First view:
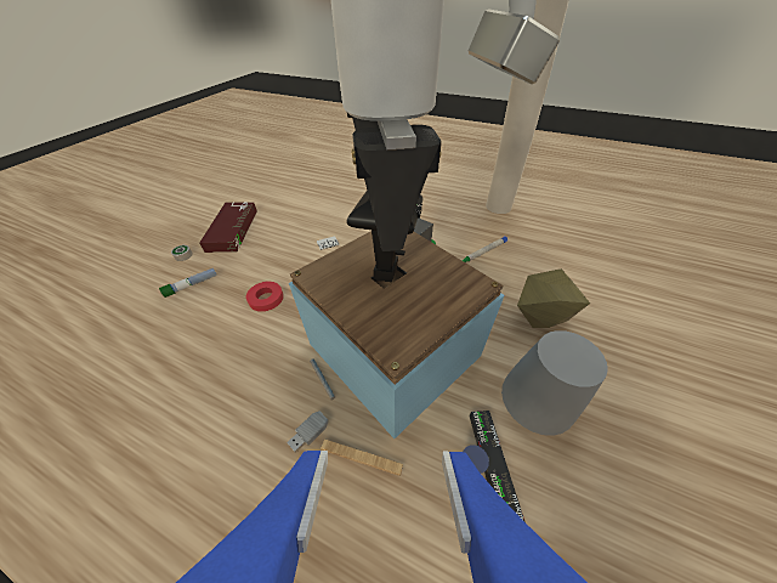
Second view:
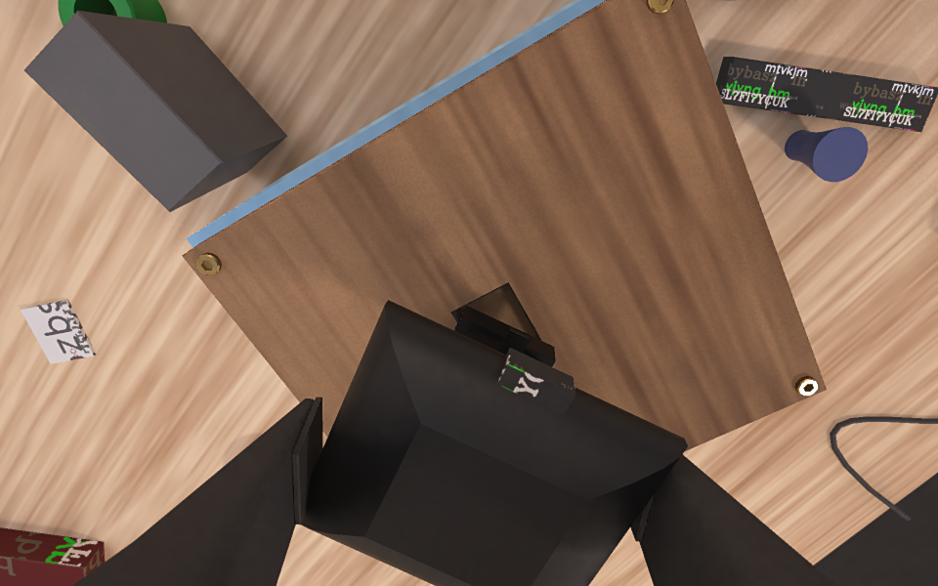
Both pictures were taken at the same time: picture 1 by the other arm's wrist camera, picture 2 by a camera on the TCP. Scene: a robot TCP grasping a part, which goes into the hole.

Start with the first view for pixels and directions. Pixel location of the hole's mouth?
(389, 275)
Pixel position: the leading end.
(385, 272)
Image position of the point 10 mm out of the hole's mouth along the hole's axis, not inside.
(388, 267)
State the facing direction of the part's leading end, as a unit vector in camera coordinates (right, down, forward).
[-0.03, 0.77, 0.64]
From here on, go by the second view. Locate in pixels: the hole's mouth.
(503, 337)
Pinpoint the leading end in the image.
(497, 348)
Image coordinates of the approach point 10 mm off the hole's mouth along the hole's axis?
(506, 354)
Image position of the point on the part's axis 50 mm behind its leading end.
(482, 447)
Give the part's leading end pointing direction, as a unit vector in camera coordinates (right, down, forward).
[0.11, -0.31, 0.94]
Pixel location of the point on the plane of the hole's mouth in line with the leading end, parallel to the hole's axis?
(497, 345)
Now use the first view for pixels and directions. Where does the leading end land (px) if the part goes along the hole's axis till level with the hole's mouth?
(385, 274)
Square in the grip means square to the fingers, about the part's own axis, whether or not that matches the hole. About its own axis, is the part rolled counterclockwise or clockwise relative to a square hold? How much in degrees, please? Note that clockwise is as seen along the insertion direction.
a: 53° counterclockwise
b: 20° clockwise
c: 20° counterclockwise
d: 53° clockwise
b
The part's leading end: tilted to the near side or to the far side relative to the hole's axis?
near side
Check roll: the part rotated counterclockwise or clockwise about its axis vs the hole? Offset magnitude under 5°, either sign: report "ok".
counterclockwise
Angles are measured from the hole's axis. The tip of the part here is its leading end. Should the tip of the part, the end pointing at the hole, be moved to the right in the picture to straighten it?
Yes
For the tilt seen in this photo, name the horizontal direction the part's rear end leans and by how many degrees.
Right, 2°
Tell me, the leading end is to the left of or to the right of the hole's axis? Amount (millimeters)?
left, 2.8 mm
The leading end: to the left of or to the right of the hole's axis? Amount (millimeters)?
left, 2.8 mm
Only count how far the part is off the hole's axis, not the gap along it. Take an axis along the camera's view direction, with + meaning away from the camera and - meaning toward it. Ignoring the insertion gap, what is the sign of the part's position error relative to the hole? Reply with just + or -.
+
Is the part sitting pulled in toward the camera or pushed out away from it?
Pushed out away from the camera, 1.2 mm.
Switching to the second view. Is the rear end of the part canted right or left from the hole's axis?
left
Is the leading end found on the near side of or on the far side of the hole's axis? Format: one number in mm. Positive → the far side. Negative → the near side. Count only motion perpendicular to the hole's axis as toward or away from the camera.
+2.1
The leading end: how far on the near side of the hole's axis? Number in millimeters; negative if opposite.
-2.1
